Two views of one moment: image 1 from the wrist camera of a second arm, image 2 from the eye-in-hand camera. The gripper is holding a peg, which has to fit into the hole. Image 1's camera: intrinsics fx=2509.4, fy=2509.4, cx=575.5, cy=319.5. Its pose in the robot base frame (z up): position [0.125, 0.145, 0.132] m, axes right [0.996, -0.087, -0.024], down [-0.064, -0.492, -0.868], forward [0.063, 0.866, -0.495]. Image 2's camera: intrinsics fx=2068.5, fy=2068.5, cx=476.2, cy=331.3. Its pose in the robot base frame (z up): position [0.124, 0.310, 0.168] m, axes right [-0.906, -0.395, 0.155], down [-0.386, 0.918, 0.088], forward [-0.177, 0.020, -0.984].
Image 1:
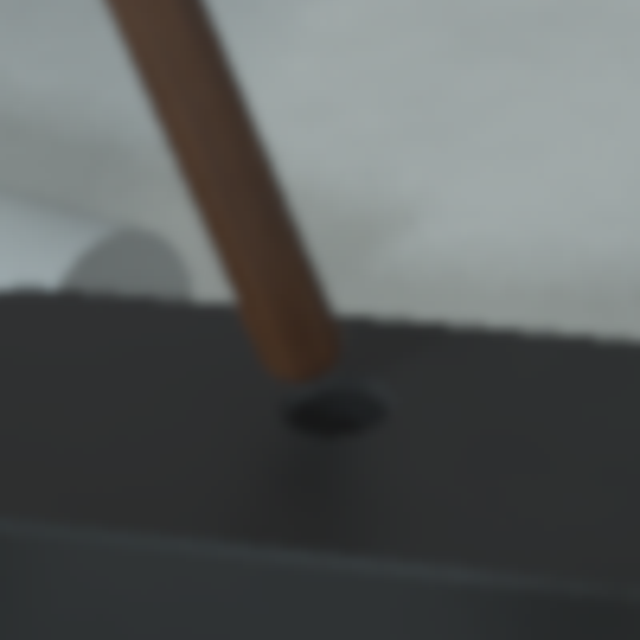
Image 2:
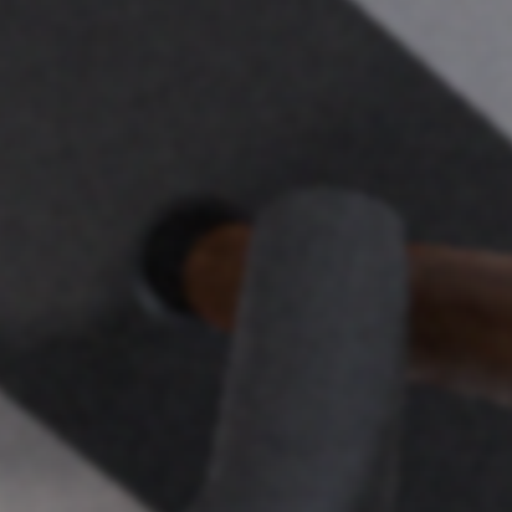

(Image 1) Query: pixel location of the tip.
(313, 372)
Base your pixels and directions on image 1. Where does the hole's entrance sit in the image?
(336, 405)
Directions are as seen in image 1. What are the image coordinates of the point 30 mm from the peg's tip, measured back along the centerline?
(179, 57)
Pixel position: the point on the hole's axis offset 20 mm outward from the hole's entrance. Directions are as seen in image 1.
(317, 180)
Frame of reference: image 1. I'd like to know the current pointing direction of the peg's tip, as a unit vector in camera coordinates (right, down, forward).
[0.26, 0.77, 0.59]
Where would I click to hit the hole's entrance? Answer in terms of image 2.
(199, 263)
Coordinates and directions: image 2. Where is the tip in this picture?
(223, 275)
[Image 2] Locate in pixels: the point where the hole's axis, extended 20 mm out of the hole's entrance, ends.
(207, 283)
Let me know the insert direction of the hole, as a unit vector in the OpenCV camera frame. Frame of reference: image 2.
[-0.15, -0.09, 0.98]
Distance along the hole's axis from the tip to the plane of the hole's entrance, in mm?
3.2 mm
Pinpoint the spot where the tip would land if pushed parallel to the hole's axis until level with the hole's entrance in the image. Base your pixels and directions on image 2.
(221, 272)
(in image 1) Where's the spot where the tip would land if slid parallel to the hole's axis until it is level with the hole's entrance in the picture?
(316, 407)
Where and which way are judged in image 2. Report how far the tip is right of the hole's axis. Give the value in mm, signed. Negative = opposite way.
1.5
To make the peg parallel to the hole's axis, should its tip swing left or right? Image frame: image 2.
Right
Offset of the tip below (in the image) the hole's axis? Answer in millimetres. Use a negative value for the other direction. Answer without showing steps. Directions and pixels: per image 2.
0.6
